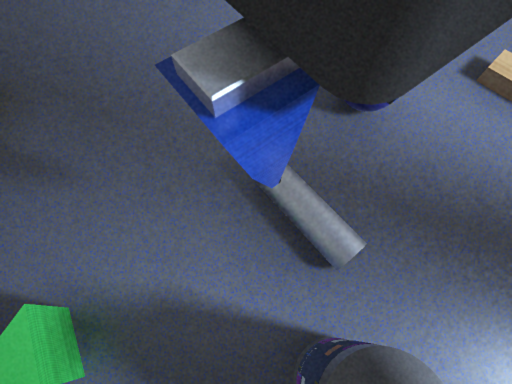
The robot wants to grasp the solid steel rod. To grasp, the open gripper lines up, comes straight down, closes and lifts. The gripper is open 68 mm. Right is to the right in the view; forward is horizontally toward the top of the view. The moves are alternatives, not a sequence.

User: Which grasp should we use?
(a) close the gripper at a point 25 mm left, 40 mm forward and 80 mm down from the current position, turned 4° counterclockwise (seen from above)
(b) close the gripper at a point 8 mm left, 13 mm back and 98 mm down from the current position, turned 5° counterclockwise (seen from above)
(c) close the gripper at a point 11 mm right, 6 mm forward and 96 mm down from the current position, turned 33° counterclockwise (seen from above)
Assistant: (b)

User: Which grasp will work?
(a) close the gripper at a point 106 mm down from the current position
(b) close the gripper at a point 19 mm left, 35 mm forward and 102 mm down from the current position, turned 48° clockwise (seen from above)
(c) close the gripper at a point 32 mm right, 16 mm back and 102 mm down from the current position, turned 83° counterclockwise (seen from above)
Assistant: (a)
